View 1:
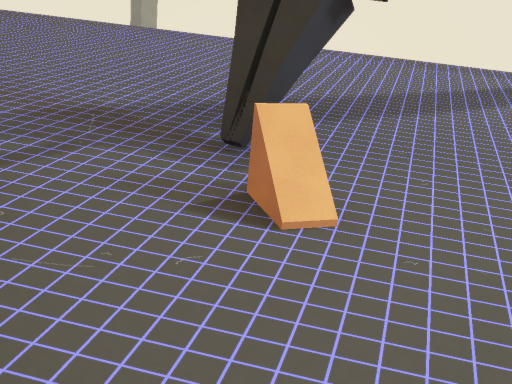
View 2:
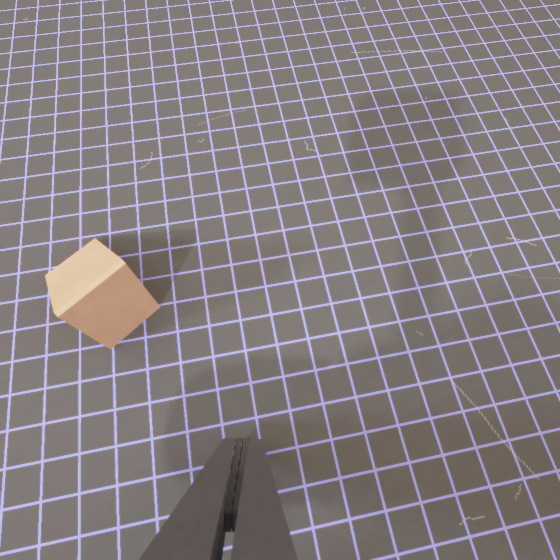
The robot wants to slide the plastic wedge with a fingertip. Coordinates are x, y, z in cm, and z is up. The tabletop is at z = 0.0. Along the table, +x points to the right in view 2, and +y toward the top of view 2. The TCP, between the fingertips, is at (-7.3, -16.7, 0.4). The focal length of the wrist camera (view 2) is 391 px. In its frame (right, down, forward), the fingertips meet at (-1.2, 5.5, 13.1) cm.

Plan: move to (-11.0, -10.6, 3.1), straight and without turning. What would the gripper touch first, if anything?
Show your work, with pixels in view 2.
Path of the gripper's tip: (243, 445) to (131, 245)
Height above the table: 0.4 cm to 3.1 cm
After 6.0 cm, a finger hits the plastic wedge at (134, 278).
Answer: The plastic wedge

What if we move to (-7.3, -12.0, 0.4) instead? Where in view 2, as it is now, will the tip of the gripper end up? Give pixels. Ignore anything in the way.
(247, 311)
